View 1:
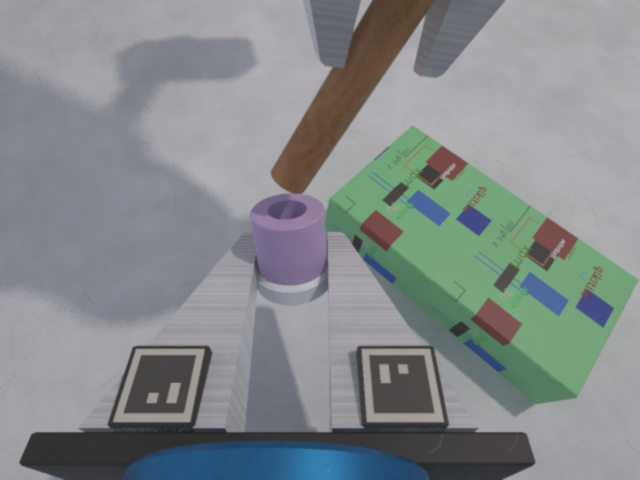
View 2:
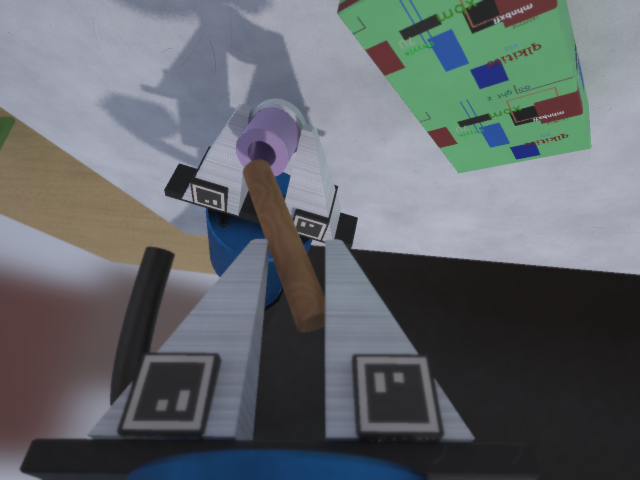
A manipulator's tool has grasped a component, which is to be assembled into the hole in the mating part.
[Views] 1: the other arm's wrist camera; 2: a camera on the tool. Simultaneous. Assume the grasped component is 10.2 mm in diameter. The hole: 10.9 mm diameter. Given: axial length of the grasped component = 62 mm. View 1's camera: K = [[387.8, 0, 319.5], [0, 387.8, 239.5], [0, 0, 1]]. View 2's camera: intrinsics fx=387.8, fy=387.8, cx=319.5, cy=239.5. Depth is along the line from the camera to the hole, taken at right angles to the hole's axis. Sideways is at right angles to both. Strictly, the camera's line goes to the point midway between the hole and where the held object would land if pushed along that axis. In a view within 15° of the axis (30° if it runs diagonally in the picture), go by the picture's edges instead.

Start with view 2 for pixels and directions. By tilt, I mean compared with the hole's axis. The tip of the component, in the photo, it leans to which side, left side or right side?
left
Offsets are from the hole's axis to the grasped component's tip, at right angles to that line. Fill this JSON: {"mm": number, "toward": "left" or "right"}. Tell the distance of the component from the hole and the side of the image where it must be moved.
{"mm": 1.5, "toward": "left"}
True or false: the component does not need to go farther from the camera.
True
